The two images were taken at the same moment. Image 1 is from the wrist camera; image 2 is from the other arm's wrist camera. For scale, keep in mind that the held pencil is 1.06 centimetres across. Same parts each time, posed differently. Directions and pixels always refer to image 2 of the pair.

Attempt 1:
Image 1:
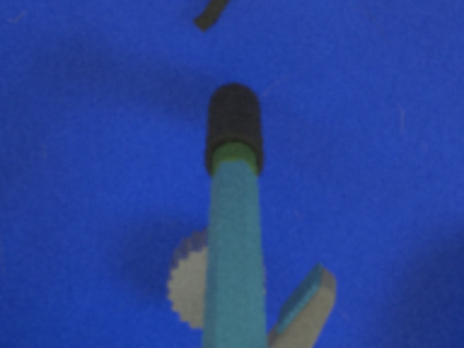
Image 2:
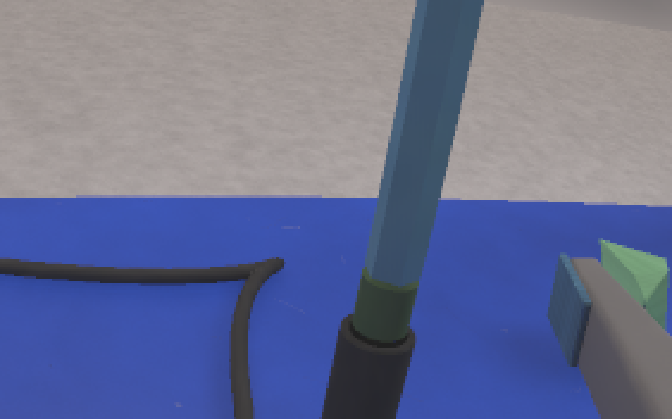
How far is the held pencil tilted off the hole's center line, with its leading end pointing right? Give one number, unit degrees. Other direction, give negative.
0

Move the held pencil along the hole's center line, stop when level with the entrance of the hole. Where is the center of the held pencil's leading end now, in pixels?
(378, 330)

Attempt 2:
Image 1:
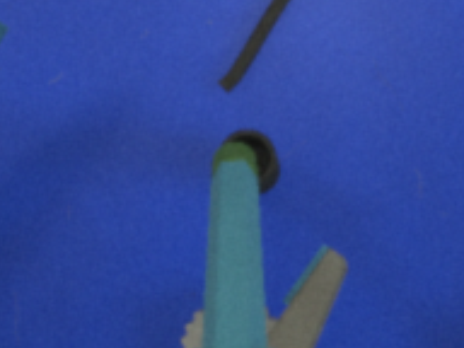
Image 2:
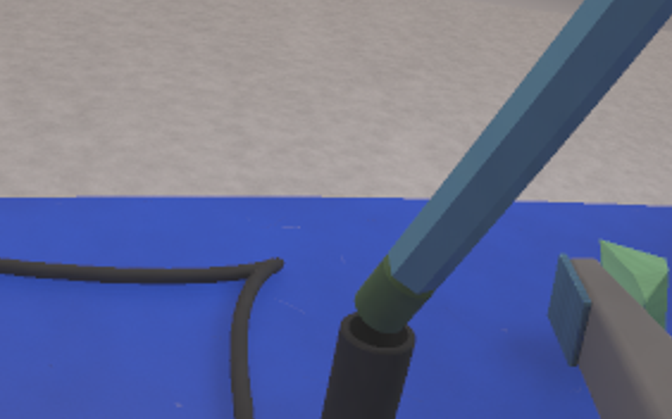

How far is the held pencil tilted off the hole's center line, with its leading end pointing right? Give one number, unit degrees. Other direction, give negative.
-20

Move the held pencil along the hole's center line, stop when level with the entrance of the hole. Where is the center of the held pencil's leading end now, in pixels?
(372, 337)

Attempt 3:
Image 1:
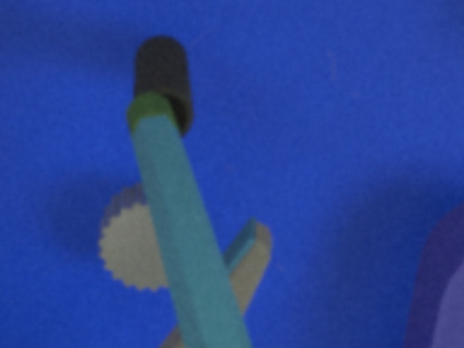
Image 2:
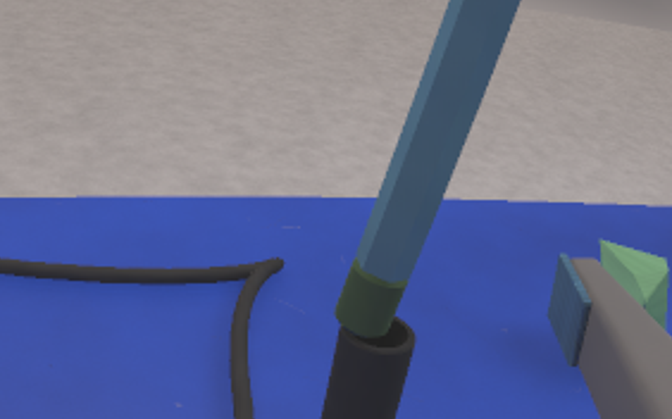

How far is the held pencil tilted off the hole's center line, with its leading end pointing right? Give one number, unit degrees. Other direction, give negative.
-8

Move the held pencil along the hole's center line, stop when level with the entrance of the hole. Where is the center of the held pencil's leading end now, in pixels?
(358, 329)

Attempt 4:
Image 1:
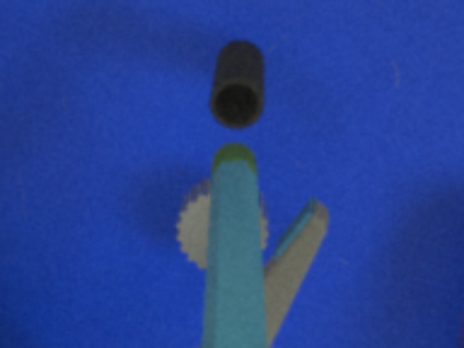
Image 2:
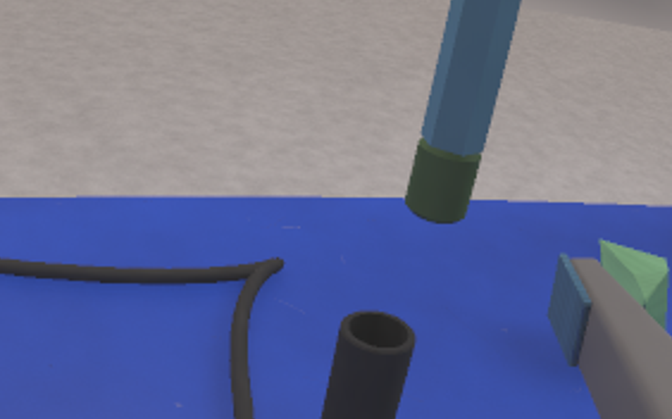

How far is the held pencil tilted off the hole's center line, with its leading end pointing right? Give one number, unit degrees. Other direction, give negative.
-1

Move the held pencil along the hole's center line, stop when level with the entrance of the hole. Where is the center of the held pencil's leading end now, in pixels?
(400, 347)
